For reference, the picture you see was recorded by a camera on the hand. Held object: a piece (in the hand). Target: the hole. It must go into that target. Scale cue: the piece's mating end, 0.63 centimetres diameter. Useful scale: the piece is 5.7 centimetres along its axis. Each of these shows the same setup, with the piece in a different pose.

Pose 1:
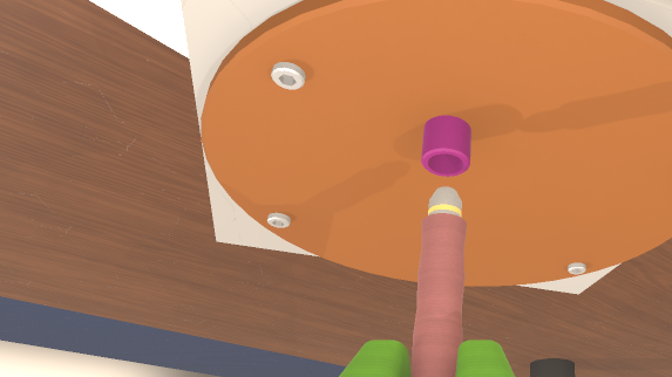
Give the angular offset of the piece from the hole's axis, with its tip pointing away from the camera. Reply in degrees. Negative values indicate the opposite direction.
-0.2
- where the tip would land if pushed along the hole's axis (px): (447, 174)
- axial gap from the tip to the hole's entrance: 4.0 mm

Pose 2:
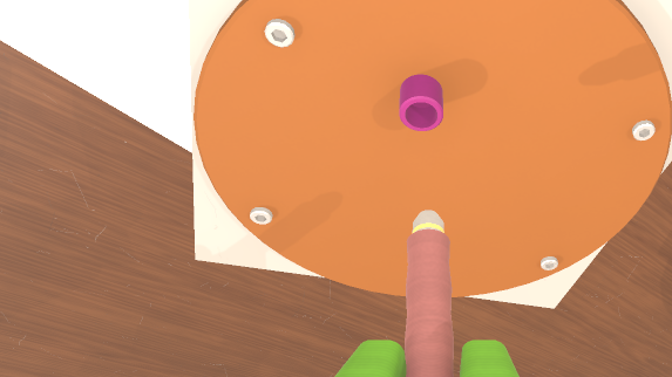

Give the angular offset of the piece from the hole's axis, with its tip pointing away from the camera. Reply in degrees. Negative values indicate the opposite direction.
0.0
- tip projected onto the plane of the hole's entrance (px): (427, 151)
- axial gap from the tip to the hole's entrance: 19.7 mm

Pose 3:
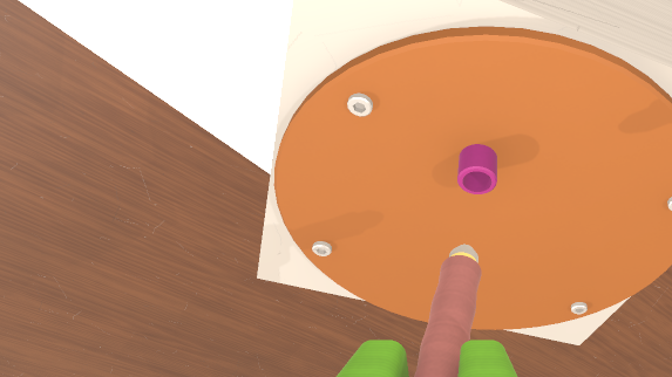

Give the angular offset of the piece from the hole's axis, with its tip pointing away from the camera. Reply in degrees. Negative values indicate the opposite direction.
16.1
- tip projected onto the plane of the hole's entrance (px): (468, 186)
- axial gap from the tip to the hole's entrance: 19.7 mm

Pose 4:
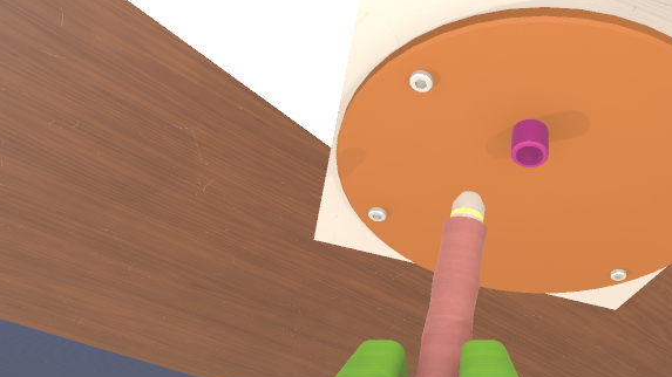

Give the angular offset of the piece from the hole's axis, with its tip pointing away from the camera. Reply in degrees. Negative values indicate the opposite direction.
-6.4
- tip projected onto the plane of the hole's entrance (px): (480, 101)
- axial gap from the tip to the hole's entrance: 27.6 mm

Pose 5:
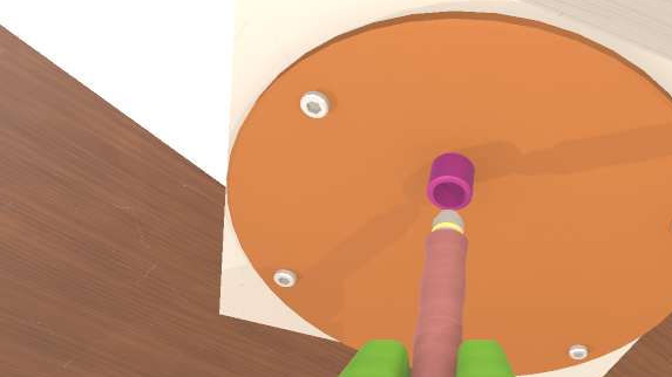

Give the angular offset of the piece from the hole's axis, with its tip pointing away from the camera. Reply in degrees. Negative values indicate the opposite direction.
-5.5
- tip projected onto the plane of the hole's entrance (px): (450, 206)
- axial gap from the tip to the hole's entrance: 2.9 mm

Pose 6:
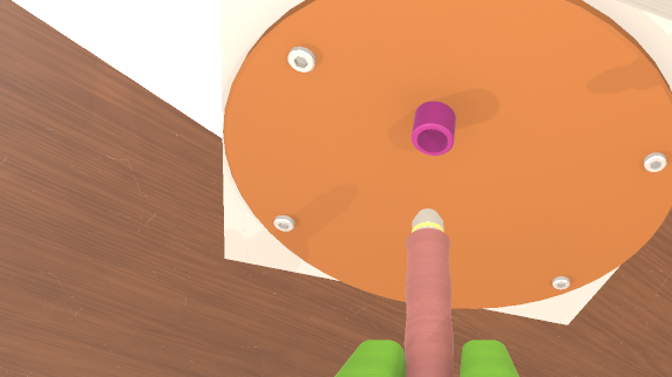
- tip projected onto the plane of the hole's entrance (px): (434, 152)
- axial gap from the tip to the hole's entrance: 18.7 mm
